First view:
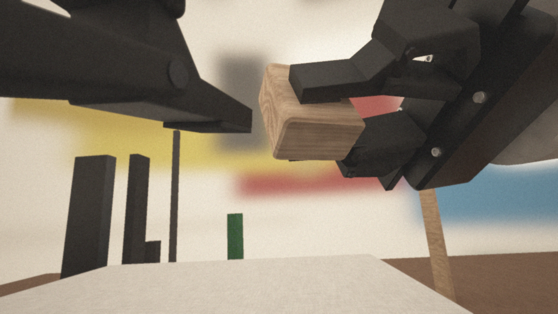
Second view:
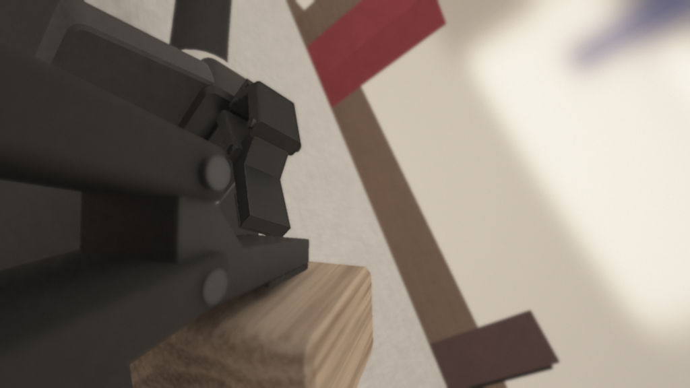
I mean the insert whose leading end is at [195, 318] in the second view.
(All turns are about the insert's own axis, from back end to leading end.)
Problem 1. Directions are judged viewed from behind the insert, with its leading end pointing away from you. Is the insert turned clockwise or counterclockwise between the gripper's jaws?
counterclockwise
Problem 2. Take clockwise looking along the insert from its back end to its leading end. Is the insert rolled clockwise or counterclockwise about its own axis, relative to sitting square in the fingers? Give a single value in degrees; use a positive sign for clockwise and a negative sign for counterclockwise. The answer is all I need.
-9
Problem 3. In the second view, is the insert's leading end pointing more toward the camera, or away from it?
away
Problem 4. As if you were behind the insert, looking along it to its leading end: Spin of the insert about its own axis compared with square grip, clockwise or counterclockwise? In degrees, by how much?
9 degrees counterclockwise
